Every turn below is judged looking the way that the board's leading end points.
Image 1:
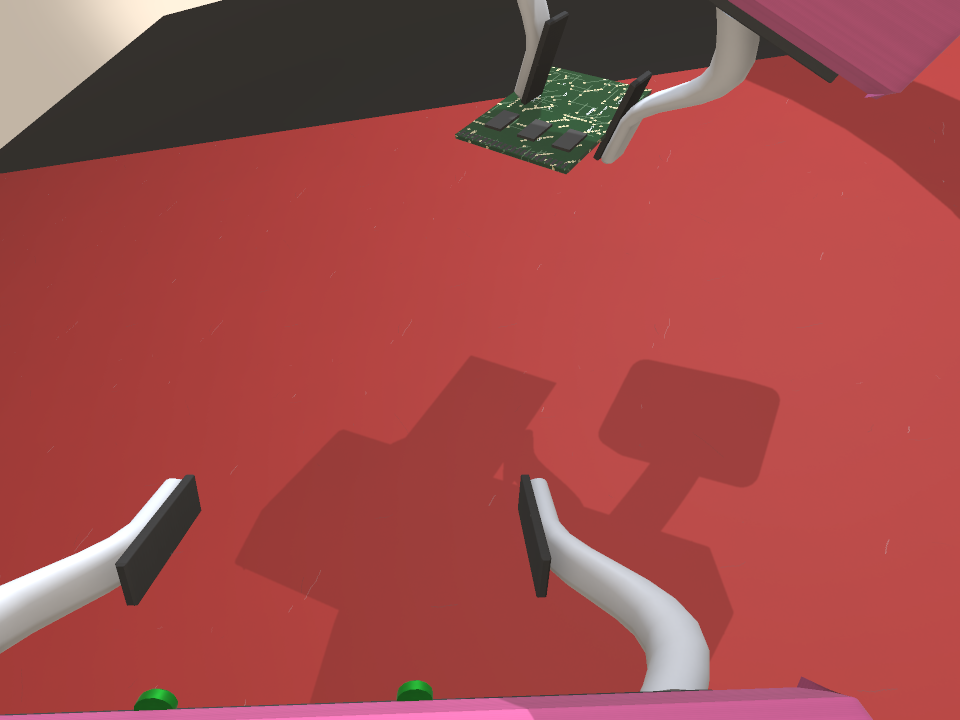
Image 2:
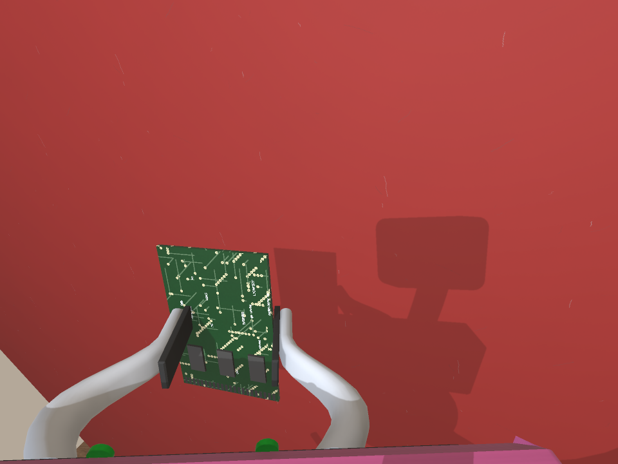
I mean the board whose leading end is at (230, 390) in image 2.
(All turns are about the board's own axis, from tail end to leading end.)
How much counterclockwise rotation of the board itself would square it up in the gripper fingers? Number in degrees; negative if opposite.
19
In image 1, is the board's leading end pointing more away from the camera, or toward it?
toward
